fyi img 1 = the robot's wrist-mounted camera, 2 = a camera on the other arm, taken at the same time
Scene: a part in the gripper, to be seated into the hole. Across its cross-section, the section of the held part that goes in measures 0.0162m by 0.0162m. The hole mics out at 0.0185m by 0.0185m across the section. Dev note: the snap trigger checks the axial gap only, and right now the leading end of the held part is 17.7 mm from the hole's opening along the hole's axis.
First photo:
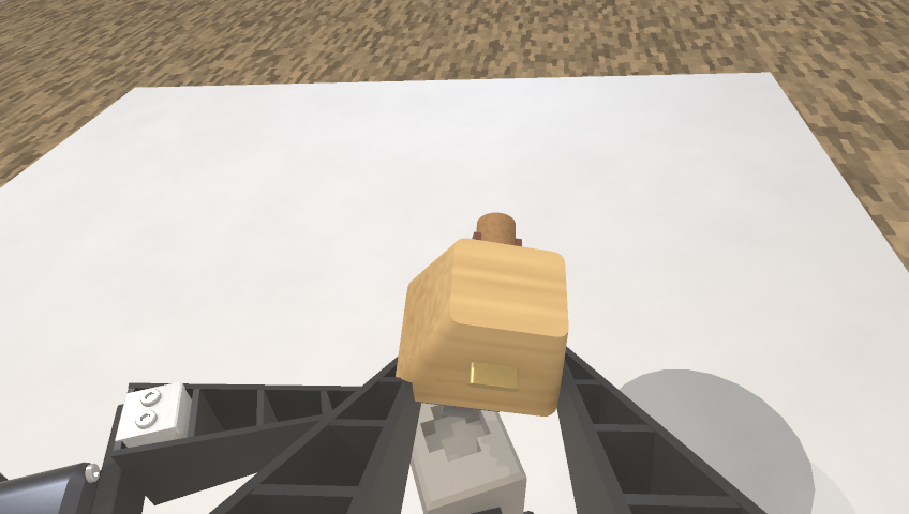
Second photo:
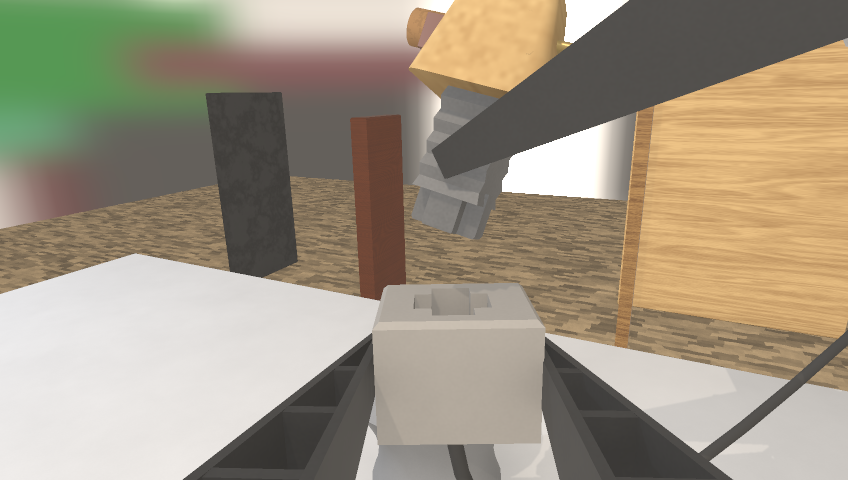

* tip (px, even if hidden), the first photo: (456, 387)
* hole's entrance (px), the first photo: (455, 428)
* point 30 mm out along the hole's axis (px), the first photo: (450, 364)
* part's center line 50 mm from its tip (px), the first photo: (501, 303)
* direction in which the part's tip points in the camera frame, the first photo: [-0.17, 0.53, 0.83]
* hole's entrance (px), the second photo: (451, 300)
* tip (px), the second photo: (446, 228)
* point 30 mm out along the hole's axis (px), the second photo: (450, 177)
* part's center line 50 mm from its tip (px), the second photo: (515, 21)
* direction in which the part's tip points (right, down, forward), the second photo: [-0.31, 0.94, 0.11]
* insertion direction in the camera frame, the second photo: [0.02, 0.97, 0.23]
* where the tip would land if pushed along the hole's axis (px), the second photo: (446, 298)
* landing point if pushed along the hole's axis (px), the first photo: (458, 423)

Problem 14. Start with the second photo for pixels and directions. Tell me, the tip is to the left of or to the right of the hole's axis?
left

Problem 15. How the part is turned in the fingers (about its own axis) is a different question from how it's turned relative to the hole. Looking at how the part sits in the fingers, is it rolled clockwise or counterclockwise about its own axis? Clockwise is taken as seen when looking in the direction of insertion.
clockwise

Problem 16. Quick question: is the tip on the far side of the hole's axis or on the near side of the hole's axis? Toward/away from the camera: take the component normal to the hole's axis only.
far side

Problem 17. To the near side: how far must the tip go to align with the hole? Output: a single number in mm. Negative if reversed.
1

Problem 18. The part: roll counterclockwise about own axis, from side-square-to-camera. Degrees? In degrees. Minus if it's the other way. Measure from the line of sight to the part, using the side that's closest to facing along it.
-16

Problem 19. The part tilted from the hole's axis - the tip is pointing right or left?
left

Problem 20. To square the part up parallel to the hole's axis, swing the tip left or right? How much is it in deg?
right, 19°

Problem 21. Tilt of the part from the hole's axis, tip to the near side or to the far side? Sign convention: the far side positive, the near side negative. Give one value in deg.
-8

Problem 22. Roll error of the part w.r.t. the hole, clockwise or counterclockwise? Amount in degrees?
clockwise, 20°

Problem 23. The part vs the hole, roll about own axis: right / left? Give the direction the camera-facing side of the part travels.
left

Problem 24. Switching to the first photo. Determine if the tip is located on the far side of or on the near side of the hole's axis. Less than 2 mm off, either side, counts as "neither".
neither

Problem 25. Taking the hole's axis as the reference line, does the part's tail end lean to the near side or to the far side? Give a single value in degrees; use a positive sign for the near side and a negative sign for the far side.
17

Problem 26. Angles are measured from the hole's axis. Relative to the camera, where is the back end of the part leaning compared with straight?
Toward the camera
